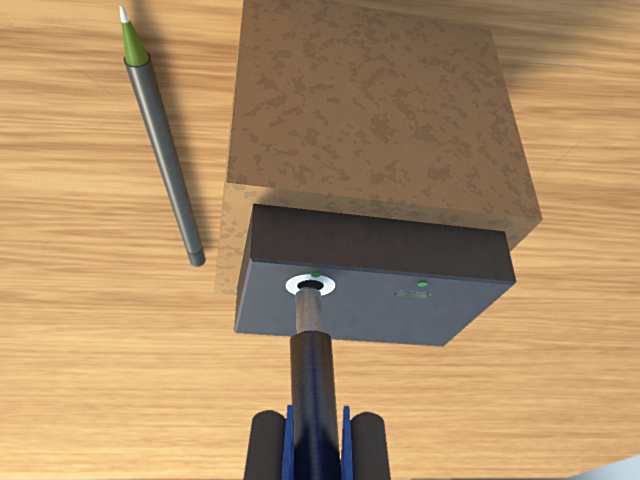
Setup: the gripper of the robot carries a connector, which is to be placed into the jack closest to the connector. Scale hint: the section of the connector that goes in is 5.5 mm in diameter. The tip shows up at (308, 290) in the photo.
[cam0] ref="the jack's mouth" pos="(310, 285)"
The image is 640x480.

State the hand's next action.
Tilt the connector's tail end 2° to the left, pivoting on its tip. Shift the connector 0.8 mm away from the viewer. Then push it straight in.
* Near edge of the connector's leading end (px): (308, 286)
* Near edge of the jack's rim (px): (310, 279)
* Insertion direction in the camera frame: [-0.02, -0.85, 0.52]
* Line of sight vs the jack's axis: 63°
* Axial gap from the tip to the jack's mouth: 1.6 mm
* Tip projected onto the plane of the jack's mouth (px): (308, 284)
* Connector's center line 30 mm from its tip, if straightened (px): (308, 436)
